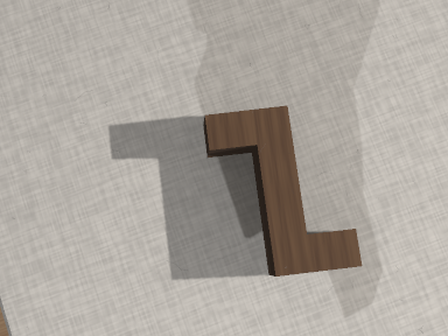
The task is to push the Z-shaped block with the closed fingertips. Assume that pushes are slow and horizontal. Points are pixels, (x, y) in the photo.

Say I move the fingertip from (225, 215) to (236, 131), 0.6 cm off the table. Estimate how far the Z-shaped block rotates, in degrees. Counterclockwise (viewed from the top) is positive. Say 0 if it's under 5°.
-27
